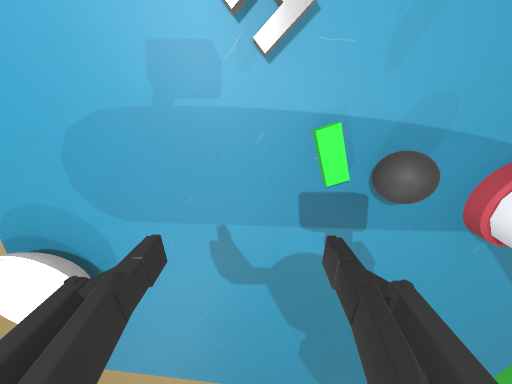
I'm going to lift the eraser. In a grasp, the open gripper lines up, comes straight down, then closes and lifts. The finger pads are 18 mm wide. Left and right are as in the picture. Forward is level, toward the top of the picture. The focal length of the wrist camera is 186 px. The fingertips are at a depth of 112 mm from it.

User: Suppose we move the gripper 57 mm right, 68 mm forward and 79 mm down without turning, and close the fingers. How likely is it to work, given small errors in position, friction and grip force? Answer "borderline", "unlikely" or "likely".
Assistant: unlikely

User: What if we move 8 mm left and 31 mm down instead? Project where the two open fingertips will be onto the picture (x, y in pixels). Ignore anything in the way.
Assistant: (173, 220) and (299, 220)

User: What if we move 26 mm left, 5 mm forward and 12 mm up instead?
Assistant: (103, 255) and (282, 257)

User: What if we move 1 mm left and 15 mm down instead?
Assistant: (173, 233) and (315, 234)
